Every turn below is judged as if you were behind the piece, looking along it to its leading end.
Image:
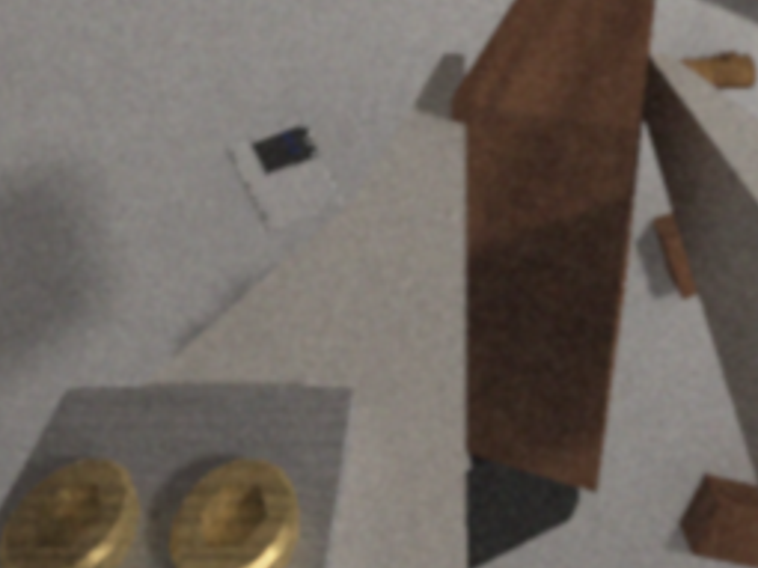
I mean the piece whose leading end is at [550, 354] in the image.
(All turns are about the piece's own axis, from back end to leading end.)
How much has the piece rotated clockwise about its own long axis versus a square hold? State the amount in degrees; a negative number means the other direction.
18
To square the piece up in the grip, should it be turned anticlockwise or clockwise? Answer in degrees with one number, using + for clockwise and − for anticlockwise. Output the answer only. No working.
-18
